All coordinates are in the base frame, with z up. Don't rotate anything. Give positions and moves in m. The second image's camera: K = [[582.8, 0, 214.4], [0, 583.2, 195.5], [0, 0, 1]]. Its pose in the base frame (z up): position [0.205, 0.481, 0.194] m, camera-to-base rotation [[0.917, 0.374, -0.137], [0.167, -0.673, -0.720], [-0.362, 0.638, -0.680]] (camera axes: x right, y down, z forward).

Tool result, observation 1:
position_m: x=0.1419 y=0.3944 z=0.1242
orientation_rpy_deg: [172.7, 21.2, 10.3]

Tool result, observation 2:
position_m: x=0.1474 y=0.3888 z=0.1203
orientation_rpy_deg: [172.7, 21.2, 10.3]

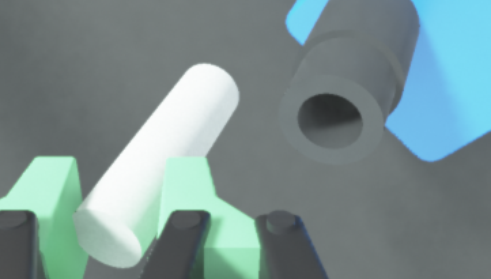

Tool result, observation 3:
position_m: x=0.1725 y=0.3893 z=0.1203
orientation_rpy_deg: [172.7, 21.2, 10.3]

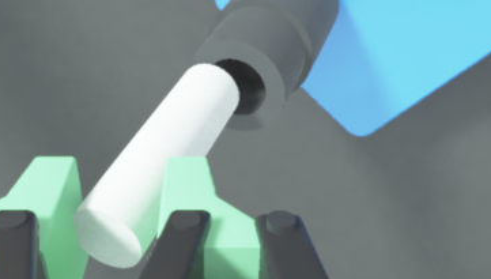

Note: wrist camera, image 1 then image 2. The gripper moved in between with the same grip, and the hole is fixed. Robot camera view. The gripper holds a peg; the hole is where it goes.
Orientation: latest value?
[172.7, 21.2, 10.3]
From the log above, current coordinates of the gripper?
x=0.1725 y=0.3893 z=0.1203
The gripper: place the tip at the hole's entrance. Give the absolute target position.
x=0.1784 y=0.3923 z=0.1192
